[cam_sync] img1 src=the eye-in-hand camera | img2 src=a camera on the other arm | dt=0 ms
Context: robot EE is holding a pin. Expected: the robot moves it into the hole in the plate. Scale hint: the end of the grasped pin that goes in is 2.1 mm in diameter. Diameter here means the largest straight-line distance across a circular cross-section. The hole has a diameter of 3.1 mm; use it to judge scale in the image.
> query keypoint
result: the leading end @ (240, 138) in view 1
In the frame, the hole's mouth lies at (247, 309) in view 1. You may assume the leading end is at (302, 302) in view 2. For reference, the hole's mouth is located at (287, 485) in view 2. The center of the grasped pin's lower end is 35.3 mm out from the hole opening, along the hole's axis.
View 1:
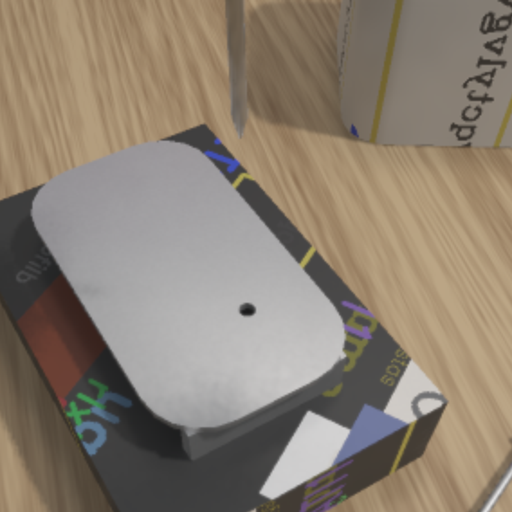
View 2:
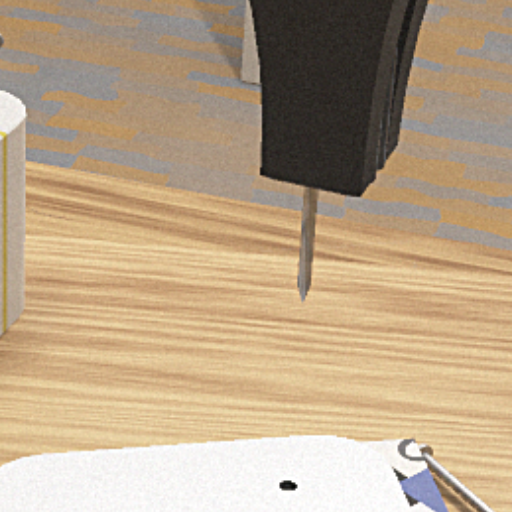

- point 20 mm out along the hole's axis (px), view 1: (248, 224)
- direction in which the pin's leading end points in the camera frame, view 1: [0.03, 0.51, 0.86]
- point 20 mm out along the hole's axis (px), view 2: (296, 382)
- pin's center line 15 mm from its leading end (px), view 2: (309, 217)
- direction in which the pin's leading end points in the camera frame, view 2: [-0.08, 0.85, 0.52]
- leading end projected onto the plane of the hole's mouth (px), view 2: (286, 490)
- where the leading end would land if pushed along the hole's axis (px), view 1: (240, 310)
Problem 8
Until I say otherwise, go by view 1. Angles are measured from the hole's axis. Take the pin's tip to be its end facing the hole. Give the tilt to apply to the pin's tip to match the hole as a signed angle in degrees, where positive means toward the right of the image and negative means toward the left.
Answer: -2°
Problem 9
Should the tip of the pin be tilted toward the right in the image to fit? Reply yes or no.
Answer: no
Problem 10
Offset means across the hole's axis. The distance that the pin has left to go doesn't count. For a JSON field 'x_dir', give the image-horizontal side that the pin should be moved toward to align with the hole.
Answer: right
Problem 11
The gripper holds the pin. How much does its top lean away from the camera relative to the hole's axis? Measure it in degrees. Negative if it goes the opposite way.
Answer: 0
